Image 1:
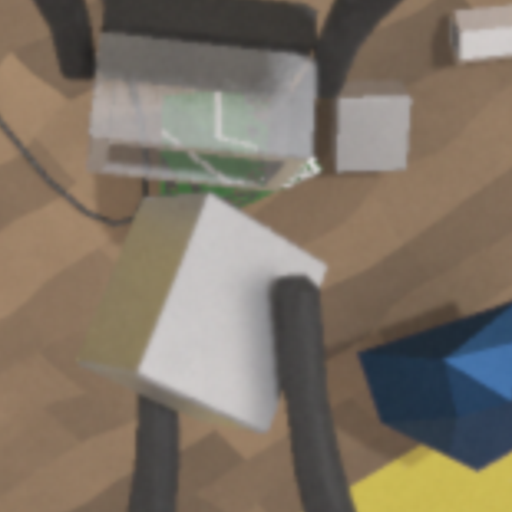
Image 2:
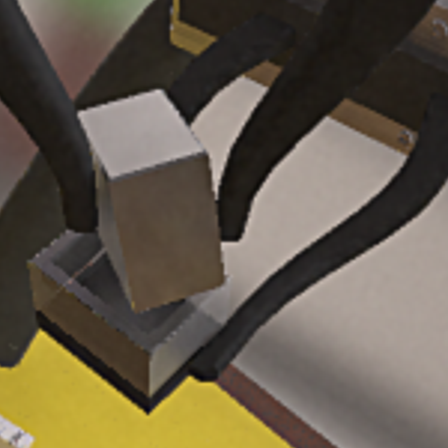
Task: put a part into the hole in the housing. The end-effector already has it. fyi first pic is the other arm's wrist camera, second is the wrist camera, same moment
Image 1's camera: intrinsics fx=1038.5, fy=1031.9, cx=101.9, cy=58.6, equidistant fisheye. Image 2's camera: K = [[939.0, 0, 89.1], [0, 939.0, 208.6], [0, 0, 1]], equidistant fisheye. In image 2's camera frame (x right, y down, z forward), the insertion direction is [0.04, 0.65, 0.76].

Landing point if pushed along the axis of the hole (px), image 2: (158, 290)
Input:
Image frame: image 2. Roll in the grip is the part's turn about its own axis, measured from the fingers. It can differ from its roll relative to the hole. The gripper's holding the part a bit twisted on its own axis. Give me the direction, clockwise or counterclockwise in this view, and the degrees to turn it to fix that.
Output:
Clockwise, 19°
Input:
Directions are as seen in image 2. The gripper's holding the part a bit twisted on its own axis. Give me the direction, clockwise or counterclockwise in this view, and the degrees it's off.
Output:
Counterclockwise, 19°
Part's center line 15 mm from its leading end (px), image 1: (201, 321)
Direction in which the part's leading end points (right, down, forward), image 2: [0.18, 0.81, 0.56]
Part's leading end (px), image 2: (159, 261)
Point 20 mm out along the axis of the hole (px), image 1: (179, 297)
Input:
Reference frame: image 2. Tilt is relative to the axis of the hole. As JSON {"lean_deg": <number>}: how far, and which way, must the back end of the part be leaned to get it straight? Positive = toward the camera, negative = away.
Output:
{"lean_deg": 14}
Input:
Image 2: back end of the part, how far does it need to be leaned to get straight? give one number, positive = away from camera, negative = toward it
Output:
-14°
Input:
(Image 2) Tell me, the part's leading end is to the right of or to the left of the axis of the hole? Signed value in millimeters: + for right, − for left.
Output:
6
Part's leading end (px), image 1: (236, 229)
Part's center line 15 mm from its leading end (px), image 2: (147, 193)
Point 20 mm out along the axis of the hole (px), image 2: (128, 200)
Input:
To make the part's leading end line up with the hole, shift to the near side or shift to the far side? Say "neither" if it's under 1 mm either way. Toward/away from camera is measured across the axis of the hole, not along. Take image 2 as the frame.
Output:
Far side
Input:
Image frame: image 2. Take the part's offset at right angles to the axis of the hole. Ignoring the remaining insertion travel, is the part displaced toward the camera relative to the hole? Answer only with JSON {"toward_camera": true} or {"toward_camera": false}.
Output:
{"toward_camera": true}
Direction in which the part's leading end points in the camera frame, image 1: [0.37, -0.85, 0.38]
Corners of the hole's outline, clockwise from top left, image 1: (109, 143), (287, 162), (264, 186), (104, 170)
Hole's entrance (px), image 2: (129, 269)
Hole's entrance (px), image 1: (191, 166)
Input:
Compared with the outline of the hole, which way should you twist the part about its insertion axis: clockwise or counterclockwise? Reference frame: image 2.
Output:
Twist it counterclockwise.
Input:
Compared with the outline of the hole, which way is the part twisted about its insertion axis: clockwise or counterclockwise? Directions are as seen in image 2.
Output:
It's twisted clockwise.
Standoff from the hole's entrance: 9 mm
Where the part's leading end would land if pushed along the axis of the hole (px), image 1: (240, 171)
